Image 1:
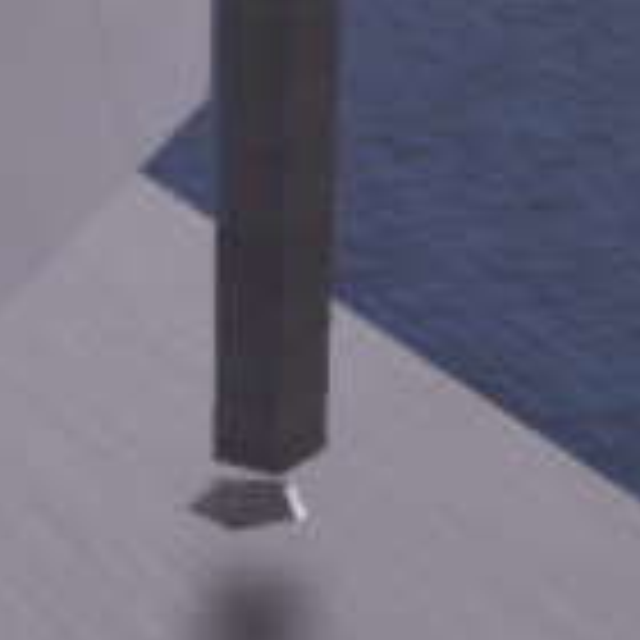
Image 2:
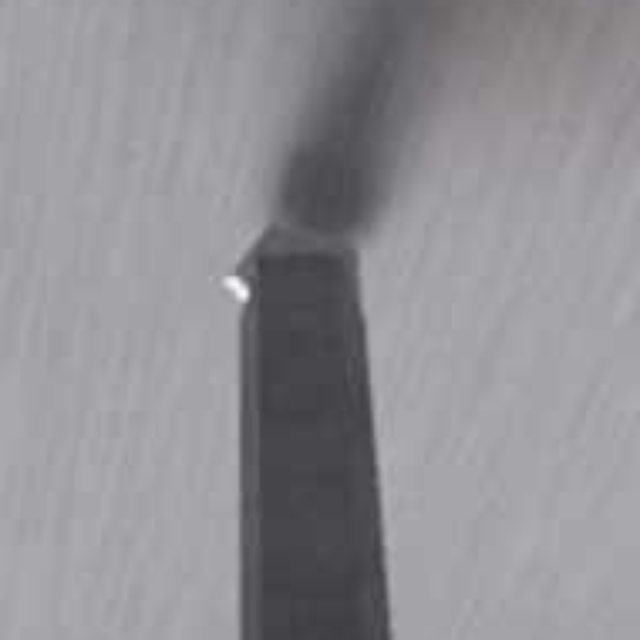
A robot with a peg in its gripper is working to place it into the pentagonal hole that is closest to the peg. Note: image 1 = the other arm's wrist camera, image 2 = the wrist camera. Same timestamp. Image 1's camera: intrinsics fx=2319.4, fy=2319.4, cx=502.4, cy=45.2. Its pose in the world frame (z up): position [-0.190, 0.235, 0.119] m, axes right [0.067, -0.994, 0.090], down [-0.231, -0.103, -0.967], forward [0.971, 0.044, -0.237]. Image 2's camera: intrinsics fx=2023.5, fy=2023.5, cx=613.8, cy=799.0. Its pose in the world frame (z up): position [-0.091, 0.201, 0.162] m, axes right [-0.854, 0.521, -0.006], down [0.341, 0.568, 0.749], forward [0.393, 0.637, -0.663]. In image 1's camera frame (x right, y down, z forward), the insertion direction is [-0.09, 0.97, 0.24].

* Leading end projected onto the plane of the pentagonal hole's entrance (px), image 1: [261, 515]
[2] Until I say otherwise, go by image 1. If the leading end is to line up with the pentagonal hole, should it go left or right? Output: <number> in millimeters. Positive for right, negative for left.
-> -1
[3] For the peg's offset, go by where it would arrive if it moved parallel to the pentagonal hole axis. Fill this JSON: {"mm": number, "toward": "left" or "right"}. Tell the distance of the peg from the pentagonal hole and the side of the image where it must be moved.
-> {"mm": 1, "toward": "left"}
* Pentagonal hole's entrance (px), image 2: [300, 284]
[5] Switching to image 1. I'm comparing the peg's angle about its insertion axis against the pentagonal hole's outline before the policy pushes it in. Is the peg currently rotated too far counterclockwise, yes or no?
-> Yes.
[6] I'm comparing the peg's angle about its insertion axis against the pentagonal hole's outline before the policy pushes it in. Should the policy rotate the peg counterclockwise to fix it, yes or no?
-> No.
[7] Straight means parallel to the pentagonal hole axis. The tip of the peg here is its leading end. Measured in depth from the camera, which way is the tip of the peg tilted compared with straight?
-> Away from the camera
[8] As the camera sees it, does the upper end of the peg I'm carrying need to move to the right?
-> Yes
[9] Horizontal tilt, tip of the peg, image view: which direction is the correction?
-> Left
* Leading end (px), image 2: [300, 301]
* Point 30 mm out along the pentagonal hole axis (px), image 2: [245, 576]
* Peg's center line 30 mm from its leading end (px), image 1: [275, 73]
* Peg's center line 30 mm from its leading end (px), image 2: [312, 584]
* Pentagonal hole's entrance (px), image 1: [244, 501]
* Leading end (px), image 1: [266, 445]
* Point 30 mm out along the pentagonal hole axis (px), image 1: [270, 121]
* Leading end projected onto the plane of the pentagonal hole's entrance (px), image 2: [310, 252]
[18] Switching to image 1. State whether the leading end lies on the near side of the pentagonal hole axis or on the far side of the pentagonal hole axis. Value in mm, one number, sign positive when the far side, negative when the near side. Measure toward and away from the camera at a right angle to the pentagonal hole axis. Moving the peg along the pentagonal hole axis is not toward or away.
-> -2
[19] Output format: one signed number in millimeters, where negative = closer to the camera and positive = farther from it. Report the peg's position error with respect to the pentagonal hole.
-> -2
